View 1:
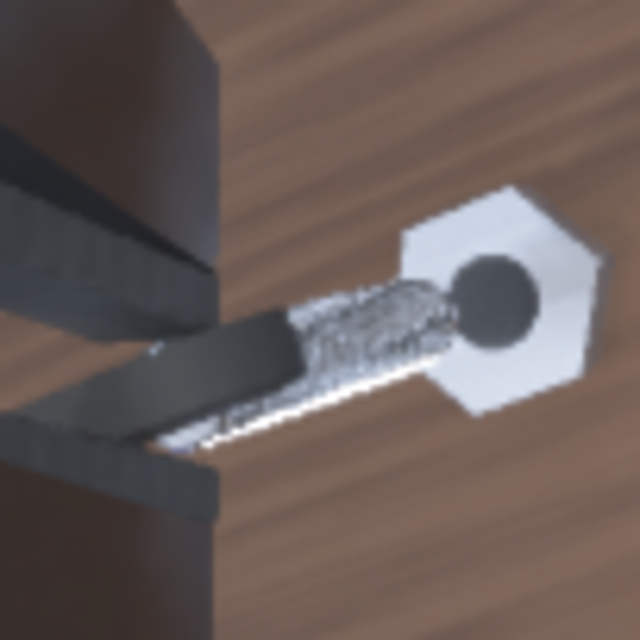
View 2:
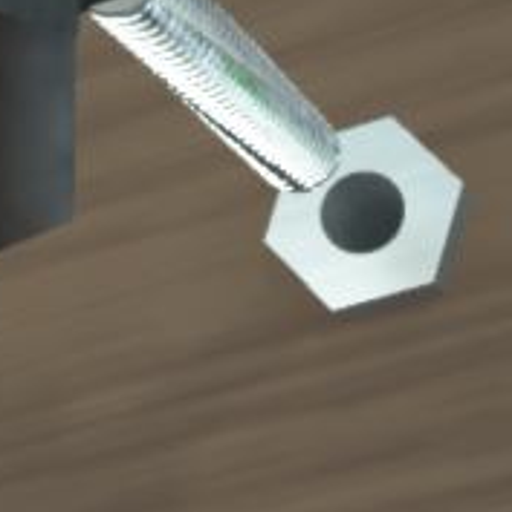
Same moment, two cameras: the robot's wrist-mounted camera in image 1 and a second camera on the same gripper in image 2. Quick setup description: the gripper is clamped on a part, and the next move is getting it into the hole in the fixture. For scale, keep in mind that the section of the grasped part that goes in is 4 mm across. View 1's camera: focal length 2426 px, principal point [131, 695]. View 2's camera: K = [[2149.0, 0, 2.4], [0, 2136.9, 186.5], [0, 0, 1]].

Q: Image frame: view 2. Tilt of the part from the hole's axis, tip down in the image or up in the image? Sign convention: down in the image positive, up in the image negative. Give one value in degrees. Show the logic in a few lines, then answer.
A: Tip at [302, 156]
20 mm back along its center line: [167, 19]
If it were straight, that would be at [167, 19]
The difference has a component of 0.0 px up in the image
At about 23.05 px/mm, that's 0.0 / 23.05 = 0.0 mm
Its back end leans asin(0.0 / 20) = 0° that way
=> 0

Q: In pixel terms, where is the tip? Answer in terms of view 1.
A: [415, 322]

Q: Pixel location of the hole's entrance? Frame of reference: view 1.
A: [492, 302]

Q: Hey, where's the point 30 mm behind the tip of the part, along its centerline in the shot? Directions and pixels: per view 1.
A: [124, 410]

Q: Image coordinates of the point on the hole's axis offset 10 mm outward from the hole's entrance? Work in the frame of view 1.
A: [426, 323]

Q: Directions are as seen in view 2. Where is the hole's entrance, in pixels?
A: [362, 212]

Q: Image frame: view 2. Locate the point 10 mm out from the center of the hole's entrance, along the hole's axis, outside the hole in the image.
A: [311, 161]

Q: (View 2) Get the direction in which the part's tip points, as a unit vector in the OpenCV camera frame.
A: [0.40, 0.26, 0.88]

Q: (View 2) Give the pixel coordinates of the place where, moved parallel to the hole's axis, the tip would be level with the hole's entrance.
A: [361, 215]

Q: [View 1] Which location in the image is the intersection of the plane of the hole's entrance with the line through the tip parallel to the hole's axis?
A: [492, 299]
